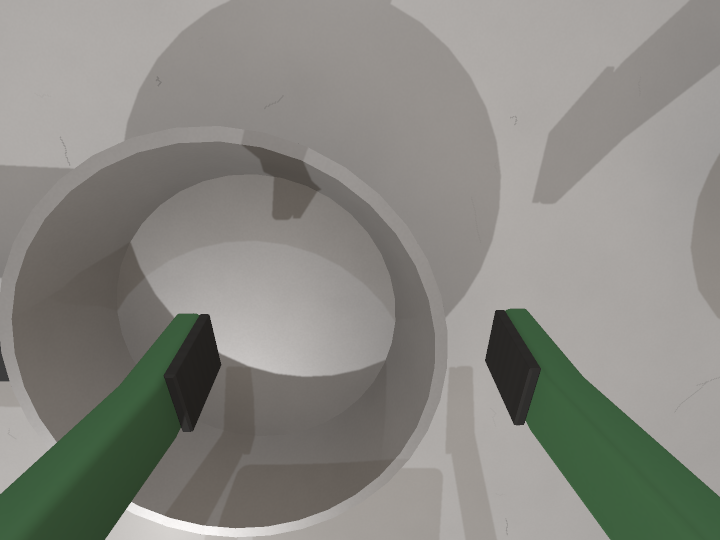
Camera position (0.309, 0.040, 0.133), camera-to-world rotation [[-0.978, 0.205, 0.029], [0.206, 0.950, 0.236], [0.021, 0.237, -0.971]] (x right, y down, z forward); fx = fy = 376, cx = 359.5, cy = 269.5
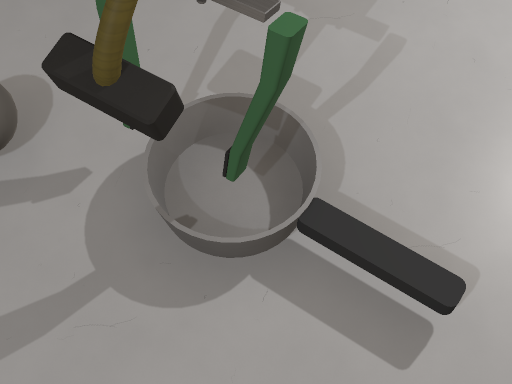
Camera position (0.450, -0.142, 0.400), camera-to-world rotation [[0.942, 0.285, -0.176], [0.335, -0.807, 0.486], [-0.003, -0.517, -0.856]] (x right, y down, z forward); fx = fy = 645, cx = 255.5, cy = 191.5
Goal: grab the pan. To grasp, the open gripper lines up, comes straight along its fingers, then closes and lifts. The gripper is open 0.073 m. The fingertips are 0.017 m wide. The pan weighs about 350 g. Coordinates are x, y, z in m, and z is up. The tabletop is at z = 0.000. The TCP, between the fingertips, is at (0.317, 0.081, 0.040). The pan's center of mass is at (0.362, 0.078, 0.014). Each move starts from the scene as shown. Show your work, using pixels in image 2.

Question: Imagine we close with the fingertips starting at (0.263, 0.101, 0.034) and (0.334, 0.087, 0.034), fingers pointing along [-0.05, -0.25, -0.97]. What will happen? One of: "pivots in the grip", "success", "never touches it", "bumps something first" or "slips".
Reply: Open fingertips: (126, 108) and (210, 151)
Their height above the table: 0.034 m
Way in: clear.
The fingers overlap it by 0.006 m from their tips.
Width at the pads: 0.005 m
Once gripped, the pads press on it about 10° from head-on.
Weight: about 350 g
Center of mass: (244, 187)
That's more twist than the pads can resist.
Answer: pivots in the grip

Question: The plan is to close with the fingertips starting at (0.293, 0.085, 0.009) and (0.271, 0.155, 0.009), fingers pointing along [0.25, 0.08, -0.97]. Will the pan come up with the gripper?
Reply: Open fingertips: (159, 157) and (170, 81)
Their height above the table: 0.009 m
Way in: a finger hits the pan at (147, 144).
Answer: No

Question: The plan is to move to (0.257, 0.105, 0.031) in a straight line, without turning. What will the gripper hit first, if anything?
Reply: Path of the gripper's tip: (183, 146) to (122, 105)
Height above the table: 0.040 m to 0.031 m
After 0.058 m, a finger hits the pan at (177, 124).
Answer: The pan
